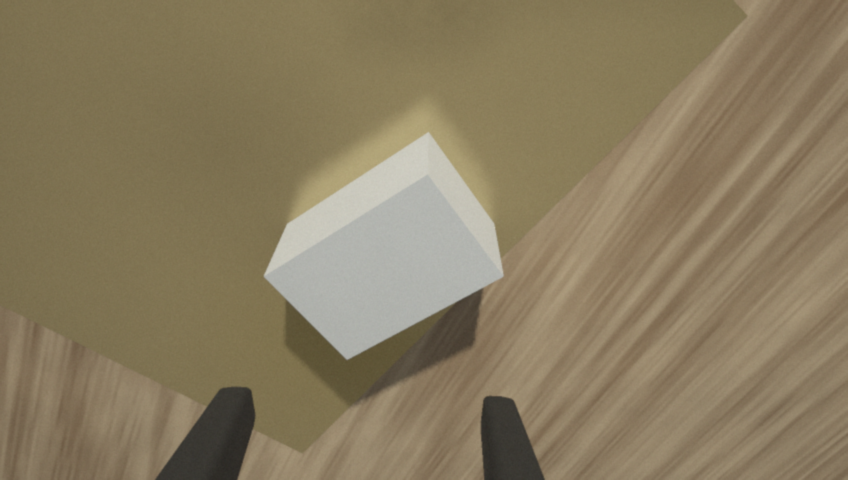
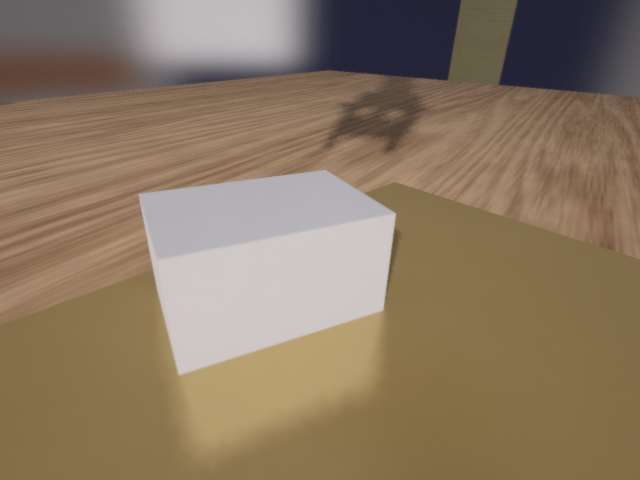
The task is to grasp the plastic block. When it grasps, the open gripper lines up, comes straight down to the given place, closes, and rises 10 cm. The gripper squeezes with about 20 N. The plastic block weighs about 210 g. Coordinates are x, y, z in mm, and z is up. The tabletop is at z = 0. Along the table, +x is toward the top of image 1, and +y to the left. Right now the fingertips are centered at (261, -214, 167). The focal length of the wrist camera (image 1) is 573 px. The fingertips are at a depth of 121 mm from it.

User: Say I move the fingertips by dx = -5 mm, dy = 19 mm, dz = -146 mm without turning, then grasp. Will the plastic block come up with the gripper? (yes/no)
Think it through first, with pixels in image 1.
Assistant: Open fingertips: (302, 155) and (412, 160)
Their height above the table: 21 mm
Way in: a finger hits the plastic block at (412, 196).
Answer: no

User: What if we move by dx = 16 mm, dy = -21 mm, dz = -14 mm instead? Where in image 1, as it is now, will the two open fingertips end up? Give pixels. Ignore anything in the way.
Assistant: (357, 301) and (578, 309)

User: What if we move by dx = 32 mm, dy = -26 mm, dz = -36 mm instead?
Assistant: (383, 190) and (587, 198)

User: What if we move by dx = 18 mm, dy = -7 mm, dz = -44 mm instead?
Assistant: (315, 225) and (500, 231)

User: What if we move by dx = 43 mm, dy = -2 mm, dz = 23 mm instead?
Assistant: (170, 309) and (521, 322)

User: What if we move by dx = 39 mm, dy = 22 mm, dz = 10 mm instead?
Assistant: (63, 275) and (363, 286)
